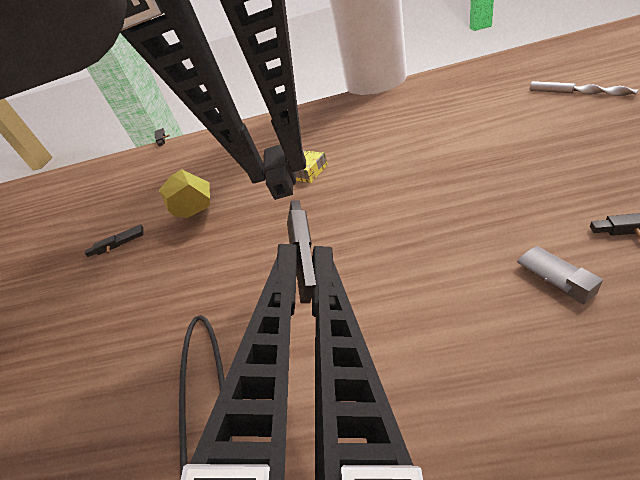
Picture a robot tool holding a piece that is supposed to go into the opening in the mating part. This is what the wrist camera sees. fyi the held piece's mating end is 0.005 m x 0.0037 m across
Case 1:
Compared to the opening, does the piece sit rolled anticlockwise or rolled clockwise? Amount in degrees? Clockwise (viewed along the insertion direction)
Clockwise, 28°
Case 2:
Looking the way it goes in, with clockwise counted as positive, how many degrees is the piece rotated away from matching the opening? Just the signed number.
+28
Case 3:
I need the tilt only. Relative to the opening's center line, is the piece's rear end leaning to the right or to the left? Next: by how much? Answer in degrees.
Right, 5°
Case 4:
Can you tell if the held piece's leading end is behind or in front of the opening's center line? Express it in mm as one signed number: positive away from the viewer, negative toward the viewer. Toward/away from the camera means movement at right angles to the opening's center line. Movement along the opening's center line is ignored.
-2.2
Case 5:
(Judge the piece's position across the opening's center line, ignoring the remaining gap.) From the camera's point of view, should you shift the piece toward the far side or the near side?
The far side
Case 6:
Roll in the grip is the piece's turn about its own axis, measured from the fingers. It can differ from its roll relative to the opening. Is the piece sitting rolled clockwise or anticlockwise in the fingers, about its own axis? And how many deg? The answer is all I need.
Clockwise, 5°
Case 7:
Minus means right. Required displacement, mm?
6.1 mm
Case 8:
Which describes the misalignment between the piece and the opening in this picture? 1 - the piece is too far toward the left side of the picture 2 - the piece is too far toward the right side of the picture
2
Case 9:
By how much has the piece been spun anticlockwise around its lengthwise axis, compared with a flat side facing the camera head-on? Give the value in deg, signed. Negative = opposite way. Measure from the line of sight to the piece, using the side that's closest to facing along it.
-14
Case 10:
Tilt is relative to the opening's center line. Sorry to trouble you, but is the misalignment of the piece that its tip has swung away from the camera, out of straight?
No
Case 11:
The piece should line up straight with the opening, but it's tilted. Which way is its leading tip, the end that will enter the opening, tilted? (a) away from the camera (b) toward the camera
b
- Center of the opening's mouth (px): [279, 189]
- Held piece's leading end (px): [294, 204]
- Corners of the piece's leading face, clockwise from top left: [290, 200], [299, 200], [298, 209], [289, 209]
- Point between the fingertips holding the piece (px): [304, 251]
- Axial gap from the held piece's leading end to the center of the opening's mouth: 12.1 mm
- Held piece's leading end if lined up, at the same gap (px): [279, 208]
